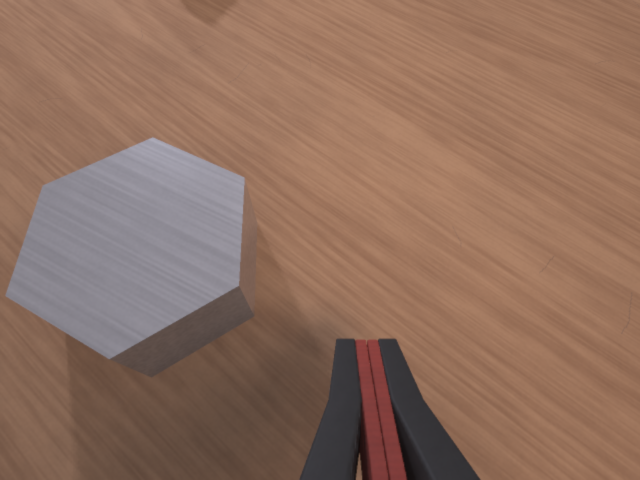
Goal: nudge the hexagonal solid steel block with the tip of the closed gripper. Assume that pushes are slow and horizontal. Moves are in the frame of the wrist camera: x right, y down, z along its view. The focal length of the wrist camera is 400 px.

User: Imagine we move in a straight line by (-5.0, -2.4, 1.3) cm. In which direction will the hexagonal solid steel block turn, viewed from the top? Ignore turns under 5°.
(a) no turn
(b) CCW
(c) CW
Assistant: a
